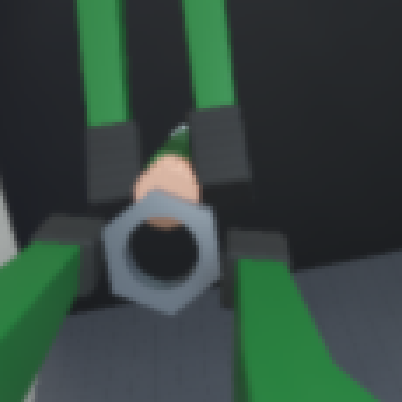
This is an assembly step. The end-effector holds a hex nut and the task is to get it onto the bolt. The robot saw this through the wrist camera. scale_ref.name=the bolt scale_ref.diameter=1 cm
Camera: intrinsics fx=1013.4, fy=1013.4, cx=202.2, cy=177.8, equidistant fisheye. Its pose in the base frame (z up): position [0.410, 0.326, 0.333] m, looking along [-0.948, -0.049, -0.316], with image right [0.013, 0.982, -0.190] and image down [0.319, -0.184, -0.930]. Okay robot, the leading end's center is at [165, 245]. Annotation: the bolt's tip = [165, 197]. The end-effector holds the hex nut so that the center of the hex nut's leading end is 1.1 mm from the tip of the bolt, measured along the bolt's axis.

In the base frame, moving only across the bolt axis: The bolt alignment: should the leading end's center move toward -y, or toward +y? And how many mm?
1 mm +y
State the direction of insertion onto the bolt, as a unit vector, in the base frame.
[-0.98, 0.00, -0.22]
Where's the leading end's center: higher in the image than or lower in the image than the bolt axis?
lower
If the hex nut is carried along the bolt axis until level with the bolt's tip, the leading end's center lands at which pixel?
[165, 244]
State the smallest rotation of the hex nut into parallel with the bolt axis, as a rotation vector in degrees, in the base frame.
[0, 3, -1]
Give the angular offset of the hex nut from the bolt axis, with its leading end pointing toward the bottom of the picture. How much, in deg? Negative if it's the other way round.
3
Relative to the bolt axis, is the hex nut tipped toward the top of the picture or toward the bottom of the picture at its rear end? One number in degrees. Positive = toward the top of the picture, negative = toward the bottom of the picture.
3
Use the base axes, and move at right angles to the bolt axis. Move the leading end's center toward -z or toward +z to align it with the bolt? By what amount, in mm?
7 mm +z
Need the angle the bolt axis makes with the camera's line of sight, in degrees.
8
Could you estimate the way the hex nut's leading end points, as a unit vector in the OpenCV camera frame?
[0.02, -0.06, 1.00]
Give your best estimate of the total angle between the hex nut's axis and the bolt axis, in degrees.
3
